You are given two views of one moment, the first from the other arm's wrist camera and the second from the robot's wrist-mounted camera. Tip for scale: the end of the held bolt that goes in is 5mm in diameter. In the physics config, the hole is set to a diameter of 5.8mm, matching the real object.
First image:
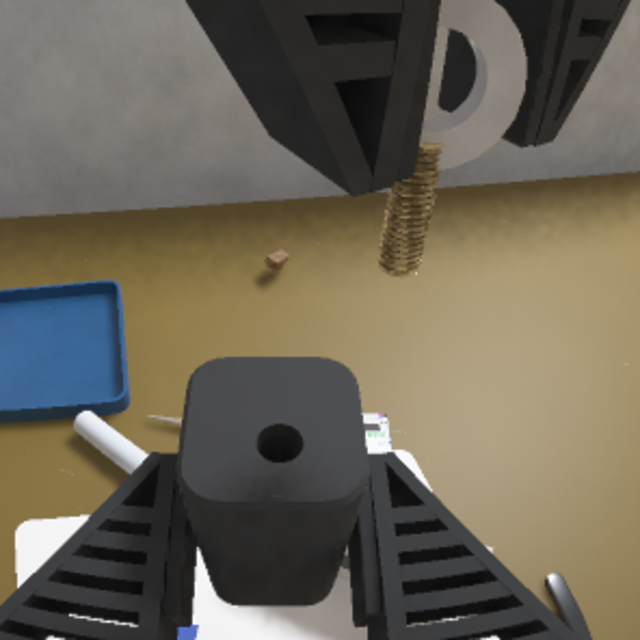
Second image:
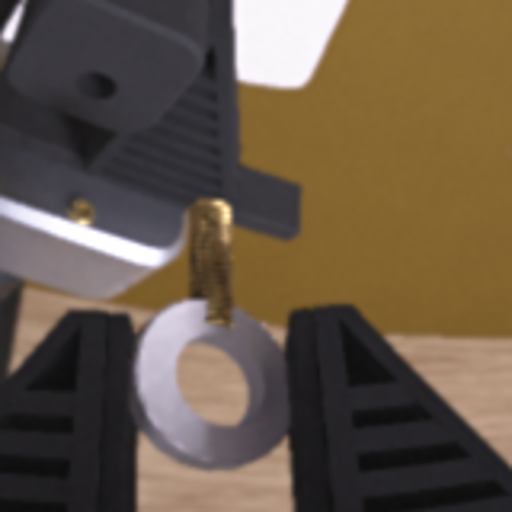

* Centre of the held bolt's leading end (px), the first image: (397, 265)
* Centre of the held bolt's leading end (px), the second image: (209, 210)
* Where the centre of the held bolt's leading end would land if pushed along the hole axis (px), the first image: (375, 377)
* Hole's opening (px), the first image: (279, 443)
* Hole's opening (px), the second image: (96, 86)
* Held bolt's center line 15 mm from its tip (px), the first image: (421, 141)

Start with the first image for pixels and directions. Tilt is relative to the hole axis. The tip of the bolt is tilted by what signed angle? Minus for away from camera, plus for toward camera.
+4°
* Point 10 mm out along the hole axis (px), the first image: (280, 396)
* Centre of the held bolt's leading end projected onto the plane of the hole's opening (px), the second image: (217, 80)

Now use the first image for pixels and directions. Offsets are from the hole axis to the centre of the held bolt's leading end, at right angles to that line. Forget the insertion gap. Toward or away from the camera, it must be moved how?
Toward the camera

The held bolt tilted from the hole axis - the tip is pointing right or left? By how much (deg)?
2° left

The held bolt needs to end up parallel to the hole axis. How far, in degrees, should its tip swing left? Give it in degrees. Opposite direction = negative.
-2
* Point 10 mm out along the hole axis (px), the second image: (84, 145)

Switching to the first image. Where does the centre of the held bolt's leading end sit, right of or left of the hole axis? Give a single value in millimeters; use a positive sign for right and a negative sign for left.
+11.0

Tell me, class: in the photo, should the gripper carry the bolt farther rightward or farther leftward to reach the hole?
It should carry it farther leftward.

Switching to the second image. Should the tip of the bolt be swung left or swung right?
It should be swung right.

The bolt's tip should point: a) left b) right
b
